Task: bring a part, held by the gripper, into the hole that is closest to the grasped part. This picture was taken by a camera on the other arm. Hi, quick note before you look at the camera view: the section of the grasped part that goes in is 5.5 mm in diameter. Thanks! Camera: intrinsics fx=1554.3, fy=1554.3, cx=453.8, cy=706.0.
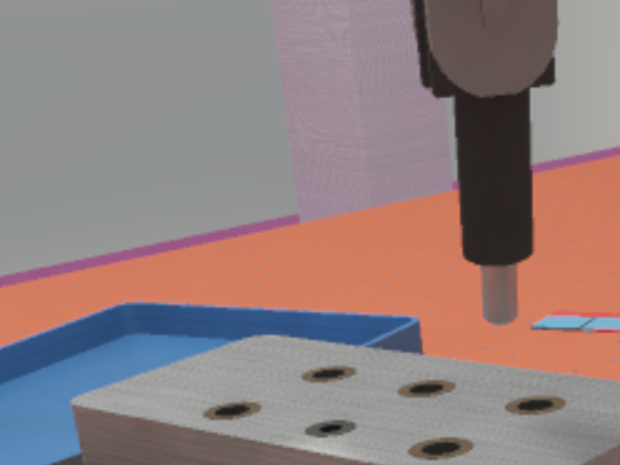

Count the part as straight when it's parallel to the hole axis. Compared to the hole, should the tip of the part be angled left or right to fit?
Right.
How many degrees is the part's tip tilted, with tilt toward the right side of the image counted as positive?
-2°
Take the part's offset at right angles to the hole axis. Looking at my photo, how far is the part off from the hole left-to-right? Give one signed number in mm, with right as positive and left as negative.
-4 mm
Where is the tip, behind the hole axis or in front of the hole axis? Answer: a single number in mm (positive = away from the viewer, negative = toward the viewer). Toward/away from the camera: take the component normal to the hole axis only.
-1
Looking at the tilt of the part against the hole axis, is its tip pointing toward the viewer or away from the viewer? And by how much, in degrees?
Away, 12°
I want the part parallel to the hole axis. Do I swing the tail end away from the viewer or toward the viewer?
Away
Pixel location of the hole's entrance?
(535, 405)
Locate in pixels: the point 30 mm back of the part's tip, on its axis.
(492, 123)
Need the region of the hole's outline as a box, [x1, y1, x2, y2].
[516, 399, 554, 411]
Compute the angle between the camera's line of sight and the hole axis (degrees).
73°
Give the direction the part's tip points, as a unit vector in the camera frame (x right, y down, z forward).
[0.06, 0.77, 0.64]
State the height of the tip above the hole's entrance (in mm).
14 mm
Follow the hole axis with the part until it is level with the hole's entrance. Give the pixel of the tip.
(507, 409)
